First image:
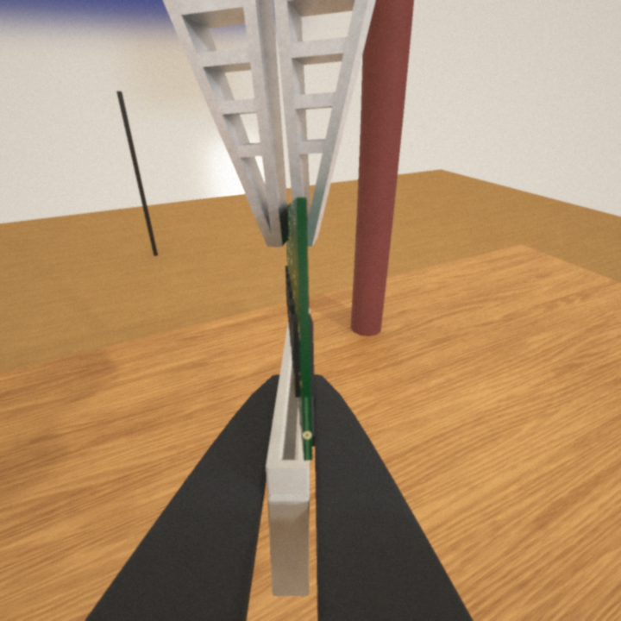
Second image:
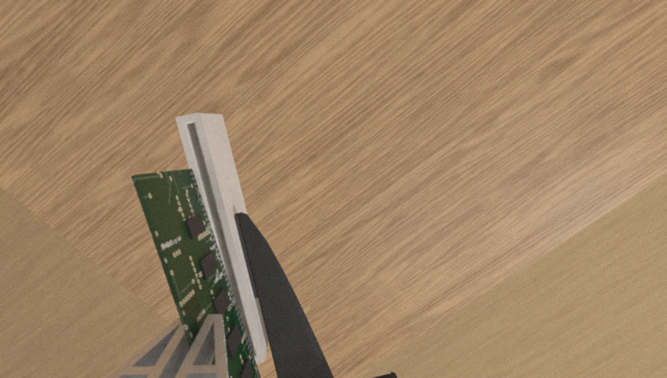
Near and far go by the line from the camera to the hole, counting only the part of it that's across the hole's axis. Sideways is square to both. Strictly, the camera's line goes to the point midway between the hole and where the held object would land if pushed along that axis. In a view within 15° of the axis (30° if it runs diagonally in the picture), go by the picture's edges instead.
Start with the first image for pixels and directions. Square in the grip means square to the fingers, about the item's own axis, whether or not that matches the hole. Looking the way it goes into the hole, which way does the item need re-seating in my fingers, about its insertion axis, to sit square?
Clockwise
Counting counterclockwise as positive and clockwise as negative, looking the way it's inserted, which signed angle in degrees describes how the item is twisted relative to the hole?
4.7°
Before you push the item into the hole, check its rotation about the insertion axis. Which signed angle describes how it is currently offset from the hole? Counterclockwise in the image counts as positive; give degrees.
+4.7°
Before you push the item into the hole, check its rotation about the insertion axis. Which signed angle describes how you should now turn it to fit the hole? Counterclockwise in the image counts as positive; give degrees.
-4.7°
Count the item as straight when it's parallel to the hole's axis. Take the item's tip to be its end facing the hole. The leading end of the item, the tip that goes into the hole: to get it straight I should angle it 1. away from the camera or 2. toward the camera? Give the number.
1
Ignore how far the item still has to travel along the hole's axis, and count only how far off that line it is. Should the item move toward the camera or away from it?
away
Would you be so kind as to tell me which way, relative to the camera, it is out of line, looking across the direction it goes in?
Toward the camera
